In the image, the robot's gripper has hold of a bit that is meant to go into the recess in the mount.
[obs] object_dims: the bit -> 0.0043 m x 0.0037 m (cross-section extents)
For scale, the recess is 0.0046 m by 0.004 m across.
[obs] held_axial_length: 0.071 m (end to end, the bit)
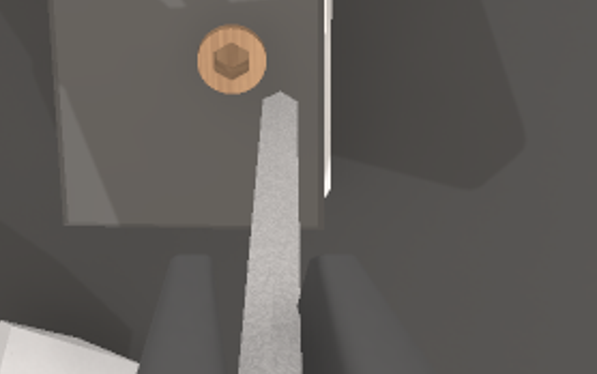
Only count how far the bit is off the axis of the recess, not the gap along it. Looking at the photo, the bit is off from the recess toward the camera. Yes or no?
No

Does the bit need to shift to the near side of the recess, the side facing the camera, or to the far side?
near

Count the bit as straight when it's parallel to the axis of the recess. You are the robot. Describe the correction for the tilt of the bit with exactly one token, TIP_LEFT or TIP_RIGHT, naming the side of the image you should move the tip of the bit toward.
TIP_LEFT

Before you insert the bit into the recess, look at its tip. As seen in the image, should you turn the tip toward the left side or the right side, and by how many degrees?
The left side, 3 degrees

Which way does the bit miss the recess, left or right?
right

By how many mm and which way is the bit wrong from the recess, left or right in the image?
5 mm right

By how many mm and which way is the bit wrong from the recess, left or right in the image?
5 mm right
